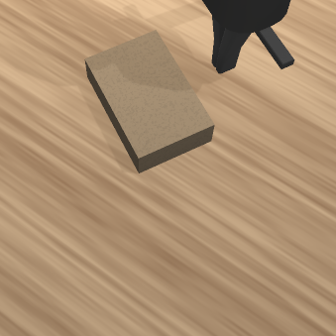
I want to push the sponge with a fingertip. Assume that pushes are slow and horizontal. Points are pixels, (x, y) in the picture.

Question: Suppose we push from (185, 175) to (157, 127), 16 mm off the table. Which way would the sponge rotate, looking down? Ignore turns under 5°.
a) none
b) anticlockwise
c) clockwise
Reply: a
